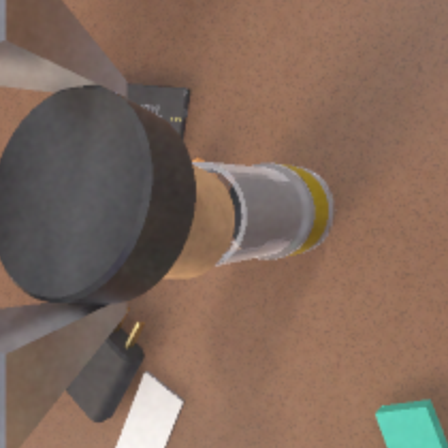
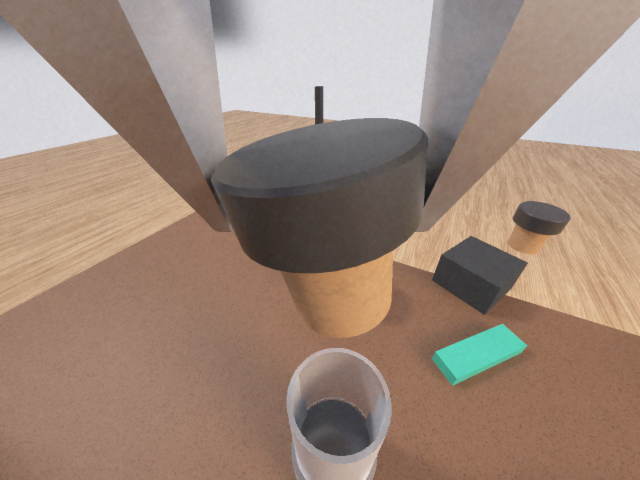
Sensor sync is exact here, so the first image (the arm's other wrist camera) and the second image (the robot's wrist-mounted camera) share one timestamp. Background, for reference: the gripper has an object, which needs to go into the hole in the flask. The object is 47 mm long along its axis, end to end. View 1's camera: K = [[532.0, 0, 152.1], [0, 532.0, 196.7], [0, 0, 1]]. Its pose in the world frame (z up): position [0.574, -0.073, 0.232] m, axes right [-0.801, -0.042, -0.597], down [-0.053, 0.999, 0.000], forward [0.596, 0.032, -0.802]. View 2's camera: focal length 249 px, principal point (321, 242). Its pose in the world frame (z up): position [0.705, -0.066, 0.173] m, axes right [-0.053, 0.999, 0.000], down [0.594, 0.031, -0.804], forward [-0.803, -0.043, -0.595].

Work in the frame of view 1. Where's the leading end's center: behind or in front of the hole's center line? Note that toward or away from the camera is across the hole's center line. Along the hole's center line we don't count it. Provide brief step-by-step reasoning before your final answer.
View 1: leading end at (184, 222), hole at (198, 214)
View 2: leading end at (342, 295), hole at (338, 396)
Let g be the gap along the axis, d the offset away from view 1's camera, and s the offset downward in view 1
s ≈ 2.1 mm
In view 1 it looks 3.8 mm out along the axis: 0.53 g + 0.85 d - 0.01 s = 3.8
In view 2 it looks 27.0 mm out along the axis: 0.38 g - 0.9 d + 0.21 s = 27.0
Solving: g = 32.5 mm, d = -15.8 mm
Final answer: In front
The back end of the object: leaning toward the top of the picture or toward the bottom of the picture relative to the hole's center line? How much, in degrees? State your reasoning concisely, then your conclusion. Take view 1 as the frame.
Leading end at (184, 222)
30 mm back along its center line: (112, 203)
If it were straight, that would be at (110, 227)
The difference has a component of 23.7 px toward the top of the picture
At about 4.53 px/mm, that's 23.7 / 4.53 = 5.2 mm
Its back end leans asin(5.2 / 30) = 10° that way, so its leading end points toward the bottom of the picture
Final answer: Up, 10°
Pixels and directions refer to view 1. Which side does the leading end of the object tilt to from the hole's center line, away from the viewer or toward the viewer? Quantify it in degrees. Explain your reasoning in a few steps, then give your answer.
Leading end at (184, 222)
30 mm back along its center line: (112, 203)
If it were straight, that would be at (110, 227)
The difference has a component of 2.5 px toward the viewer
At about 3.42 px/mm, that's 2.5 / 3.42 = 0.7 mm
Its back end leans asin(0.7 / 30) = 1° that way, so its leading end points away from the viewer
Final answer: Away, 1°
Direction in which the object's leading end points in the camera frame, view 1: [0.58, 0.18, 0.80]
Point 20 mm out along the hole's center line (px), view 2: (341, 366)
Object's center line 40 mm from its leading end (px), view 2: (320, 174)
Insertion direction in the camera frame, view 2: [0.00, 0.80, 0.59]
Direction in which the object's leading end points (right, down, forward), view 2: [0.18, 0.80, 0.58]
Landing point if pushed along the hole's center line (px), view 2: (338, 352)
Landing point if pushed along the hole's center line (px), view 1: (241, 218)
